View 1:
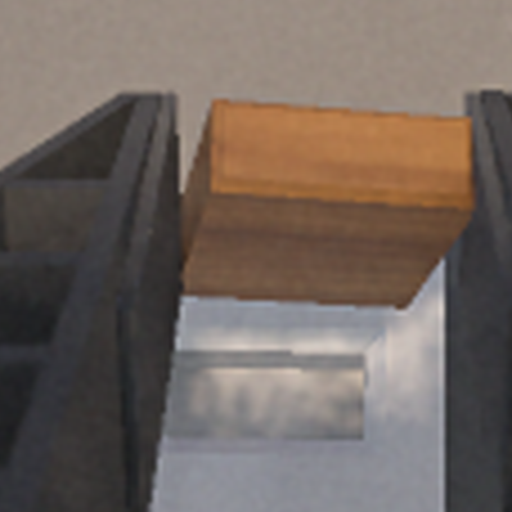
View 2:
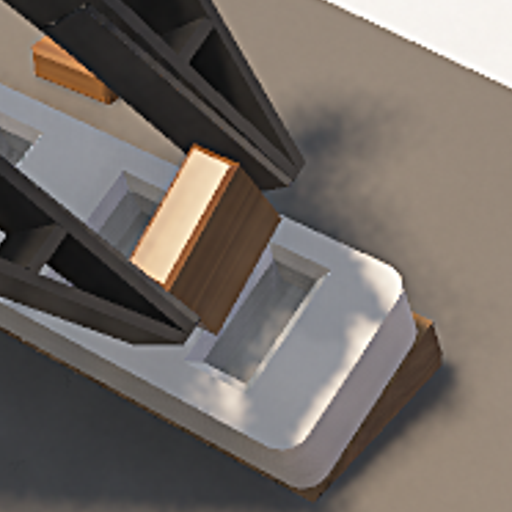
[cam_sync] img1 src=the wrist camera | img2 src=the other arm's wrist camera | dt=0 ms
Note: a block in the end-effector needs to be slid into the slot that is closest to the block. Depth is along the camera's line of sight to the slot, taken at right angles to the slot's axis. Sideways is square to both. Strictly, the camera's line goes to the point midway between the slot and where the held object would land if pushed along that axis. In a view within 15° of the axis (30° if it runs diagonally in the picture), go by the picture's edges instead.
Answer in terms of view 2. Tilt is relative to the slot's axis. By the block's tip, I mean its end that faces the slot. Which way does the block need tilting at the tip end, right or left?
Left
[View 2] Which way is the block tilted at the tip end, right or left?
Right
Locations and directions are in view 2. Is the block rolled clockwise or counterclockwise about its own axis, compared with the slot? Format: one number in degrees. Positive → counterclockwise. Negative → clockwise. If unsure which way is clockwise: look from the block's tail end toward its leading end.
1
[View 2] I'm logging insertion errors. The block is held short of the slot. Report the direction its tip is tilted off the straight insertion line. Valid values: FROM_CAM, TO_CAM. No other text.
FROM_CAM
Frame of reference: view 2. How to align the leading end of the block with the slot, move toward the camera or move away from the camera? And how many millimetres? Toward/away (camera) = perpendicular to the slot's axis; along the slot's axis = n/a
6 mm away
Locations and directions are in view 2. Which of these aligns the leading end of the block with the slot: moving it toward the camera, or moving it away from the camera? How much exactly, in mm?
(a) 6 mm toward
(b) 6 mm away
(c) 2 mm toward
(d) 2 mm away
b
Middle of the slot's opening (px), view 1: (256, 389)
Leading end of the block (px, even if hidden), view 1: (290, 265)
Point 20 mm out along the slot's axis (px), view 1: (248, 338)
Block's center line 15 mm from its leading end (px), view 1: (323, 198)
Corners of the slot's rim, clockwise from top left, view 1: (149, 343), (365, 347), (364, 436), (145, 432)
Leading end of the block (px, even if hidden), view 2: (230, 268)
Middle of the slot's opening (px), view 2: (257, 315)
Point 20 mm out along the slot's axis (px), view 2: (227, 256)
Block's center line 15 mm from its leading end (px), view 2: (200, 237)
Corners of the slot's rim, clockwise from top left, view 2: (270, 253), (314, 274), (243, 379), (199, 356)
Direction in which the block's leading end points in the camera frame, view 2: [0.26, 0.26, 0.93]
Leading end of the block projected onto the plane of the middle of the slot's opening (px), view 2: (269, 345)
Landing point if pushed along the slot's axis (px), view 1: (294, 342)
